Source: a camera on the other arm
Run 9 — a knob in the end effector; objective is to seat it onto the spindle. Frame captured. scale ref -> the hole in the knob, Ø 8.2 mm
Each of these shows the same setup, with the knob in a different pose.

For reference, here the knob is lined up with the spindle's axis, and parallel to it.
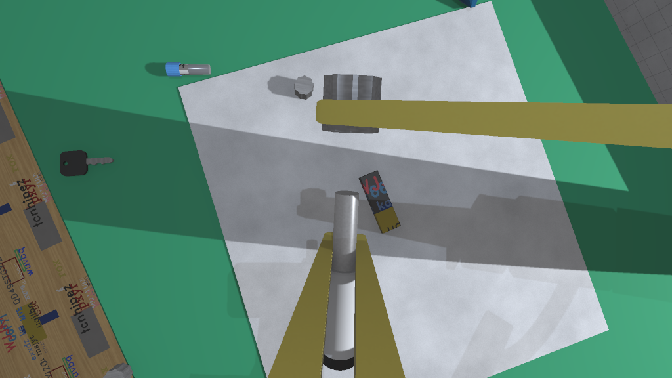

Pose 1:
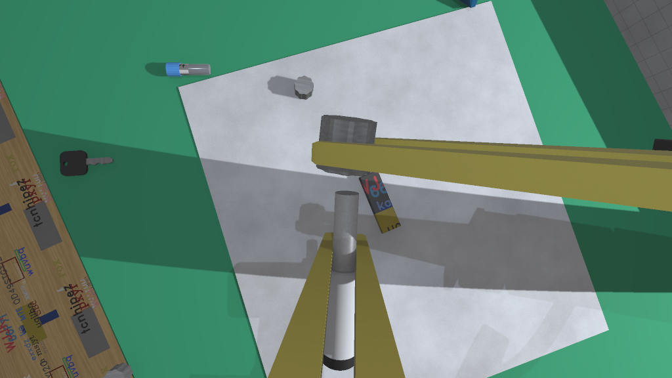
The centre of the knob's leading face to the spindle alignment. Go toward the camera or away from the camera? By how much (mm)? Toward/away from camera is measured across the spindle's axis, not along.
3.6 mm toward
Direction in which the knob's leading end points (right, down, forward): [-0.12, 0.96, 0.24]

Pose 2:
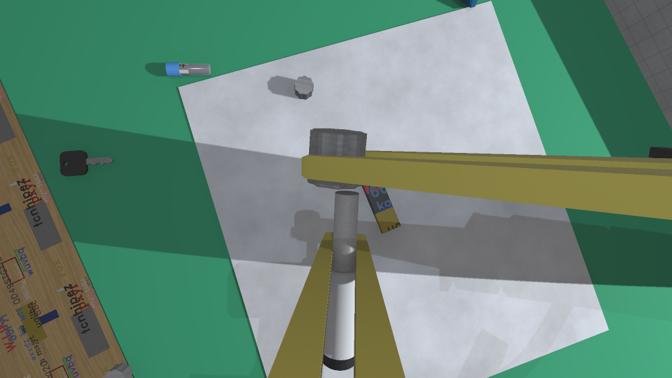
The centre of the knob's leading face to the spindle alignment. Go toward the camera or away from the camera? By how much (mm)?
0.8 mm toward
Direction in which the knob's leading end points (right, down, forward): [-0.07, 0.97, 0.22]

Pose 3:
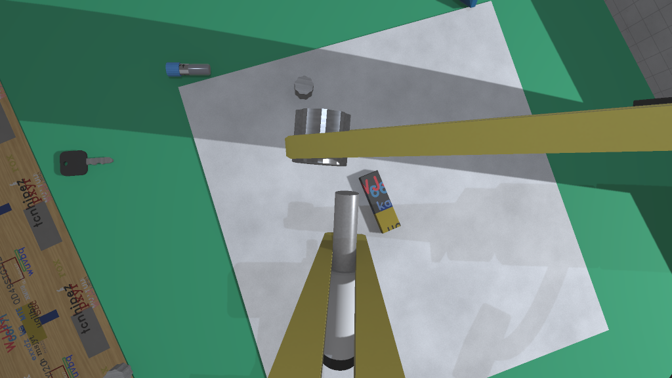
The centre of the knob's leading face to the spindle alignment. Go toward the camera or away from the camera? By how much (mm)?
3.0 mm toward
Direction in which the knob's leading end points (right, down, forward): [-0.08, 1.00, 0.02]

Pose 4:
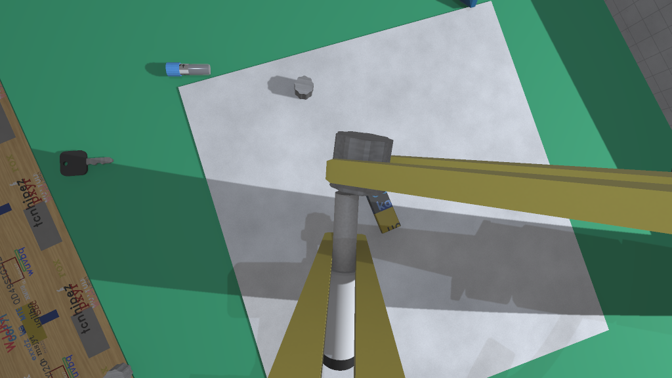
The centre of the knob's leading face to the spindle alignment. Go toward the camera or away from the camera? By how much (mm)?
1.3 mm away
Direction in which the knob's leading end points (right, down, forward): [-0.12, 0.96, 0.25]

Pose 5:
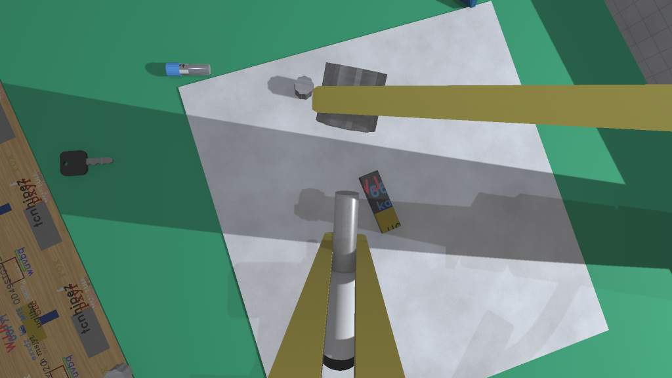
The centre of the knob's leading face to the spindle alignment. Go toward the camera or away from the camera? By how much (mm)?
7.4 mm away
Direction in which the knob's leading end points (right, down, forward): [-0.18, 0.95, 0.25]

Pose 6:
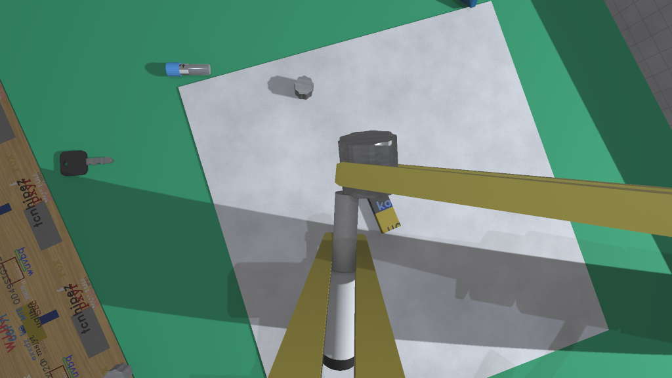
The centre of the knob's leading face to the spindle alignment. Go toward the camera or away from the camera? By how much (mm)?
1.6 mm away
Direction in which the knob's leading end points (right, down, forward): [0.09, 0.93, 0.34]

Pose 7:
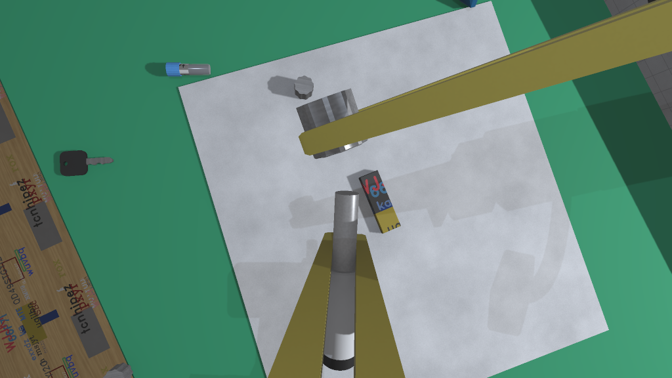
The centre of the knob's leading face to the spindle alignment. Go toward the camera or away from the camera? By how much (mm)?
0.8 mm away
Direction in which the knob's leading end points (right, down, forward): [0.33, 0.93, 0.18]
